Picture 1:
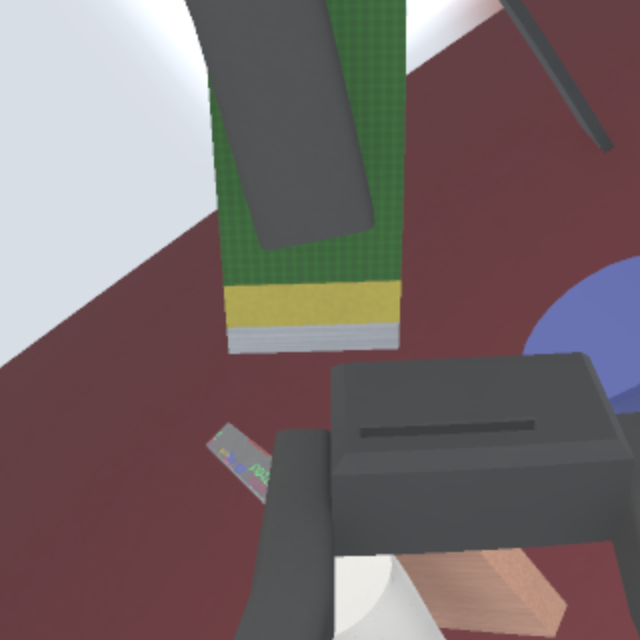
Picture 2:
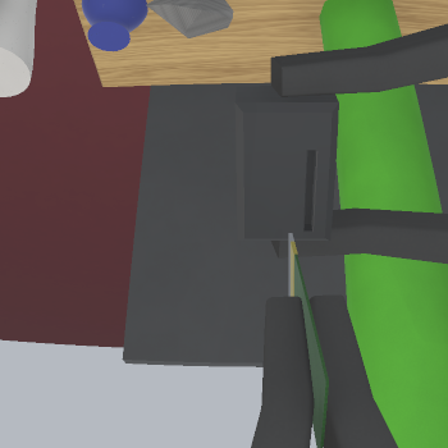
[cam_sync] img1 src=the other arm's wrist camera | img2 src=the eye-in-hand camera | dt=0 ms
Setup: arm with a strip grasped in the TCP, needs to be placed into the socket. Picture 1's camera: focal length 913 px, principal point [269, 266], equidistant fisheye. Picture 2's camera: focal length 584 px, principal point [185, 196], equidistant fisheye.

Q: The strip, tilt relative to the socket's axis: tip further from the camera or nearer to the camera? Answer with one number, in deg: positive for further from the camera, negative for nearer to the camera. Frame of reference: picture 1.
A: 4
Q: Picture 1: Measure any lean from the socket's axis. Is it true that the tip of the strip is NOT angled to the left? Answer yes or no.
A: no
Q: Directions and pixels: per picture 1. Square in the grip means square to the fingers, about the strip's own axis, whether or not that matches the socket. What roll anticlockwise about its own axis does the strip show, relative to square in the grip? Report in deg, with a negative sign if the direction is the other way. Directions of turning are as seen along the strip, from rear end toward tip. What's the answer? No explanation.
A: 2
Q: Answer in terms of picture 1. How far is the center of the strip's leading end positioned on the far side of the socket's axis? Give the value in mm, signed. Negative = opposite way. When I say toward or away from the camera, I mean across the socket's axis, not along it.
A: 4.3
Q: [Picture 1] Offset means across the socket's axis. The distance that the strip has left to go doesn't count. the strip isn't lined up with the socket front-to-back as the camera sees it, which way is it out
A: back, away from the camera
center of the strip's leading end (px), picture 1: [313, 349]
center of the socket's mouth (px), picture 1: [449, 427]
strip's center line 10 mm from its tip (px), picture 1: [312, 281]
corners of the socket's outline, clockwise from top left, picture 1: [360, 426], [535, 418], [538, 427], [361, 436]
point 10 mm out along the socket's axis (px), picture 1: [452, 361]
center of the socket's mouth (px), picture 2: [310, 192]
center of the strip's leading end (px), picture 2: [290, 270]
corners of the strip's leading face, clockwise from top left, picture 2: [288, 233], [292, 233], [292, 304], [288, 305]
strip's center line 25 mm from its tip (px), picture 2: [304, 331]
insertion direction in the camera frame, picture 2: [0.10, -0.45, 0.89]
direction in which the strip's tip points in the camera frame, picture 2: [0.03, -0.42, 0.91]
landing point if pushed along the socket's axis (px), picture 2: [288, 250]
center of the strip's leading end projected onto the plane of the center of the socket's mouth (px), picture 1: [317, 410]
